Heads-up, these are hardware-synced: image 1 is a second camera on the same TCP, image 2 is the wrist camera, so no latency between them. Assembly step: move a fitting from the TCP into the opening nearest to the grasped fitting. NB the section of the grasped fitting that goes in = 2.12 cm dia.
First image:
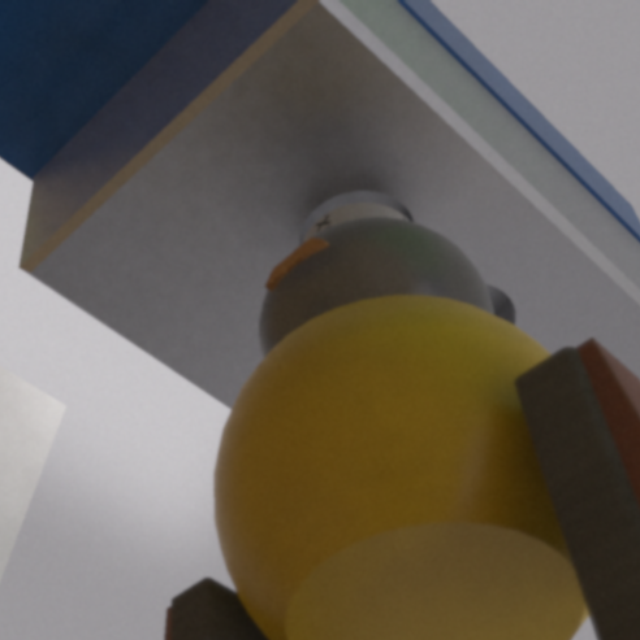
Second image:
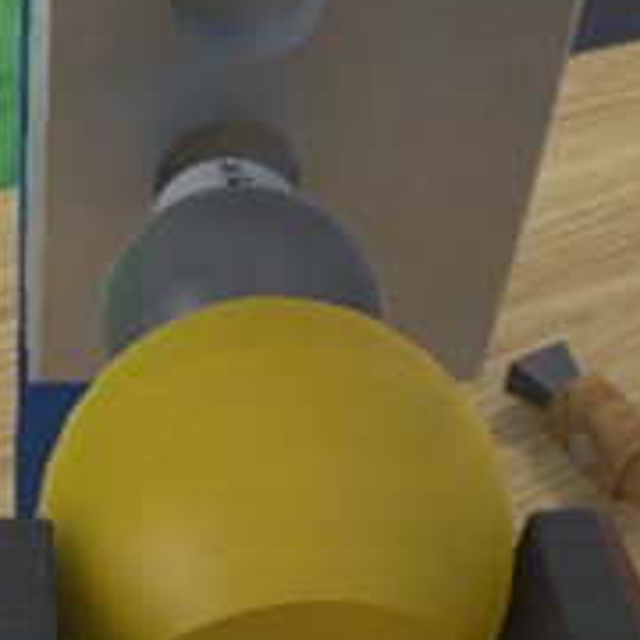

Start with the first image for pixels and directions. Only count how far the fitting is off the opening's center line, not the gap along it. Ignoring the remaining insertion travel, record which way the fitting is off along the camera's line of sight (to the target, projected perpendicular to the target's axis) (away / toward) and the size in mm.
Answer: Toward, 2 mm
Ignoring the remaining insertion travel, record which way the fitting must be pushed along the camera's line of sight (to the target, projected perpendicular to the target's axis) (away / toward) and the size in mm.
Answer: Away, 2 mm
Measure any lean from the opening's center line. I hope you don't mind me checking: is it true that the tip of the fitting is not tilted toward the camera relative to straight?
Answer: Yes
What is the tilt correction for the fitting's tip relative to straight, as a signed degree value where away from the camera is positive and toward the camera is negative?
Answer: -3°
